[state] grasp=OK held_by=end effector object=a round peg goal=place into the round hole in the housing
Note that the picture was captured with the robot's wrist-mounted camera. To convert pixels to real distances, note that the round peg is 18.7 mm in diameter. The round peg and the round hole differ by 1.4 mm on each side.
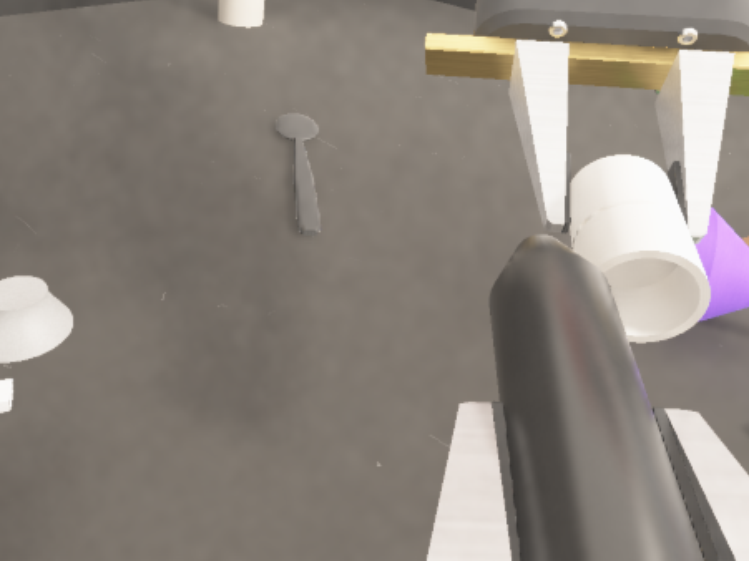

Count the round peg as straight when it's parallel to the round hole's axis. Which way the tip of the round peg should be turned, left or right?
It should be turned to the right.

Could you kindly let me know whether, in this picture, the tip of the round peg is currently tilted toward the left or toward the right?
The tip is tilted toward the left.

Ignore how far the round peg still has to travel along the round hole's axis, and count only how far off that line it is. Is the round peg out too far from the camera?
No

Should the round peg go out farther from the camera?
Yes

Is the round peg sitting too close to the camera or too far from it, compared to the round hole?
Too close

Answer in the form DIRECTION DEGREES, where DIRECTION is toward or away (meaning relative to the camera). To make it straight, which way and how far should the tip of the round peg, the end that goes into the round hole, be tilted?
away 2

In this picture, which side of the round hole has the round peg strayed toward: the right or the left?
It has strayed toward the left.
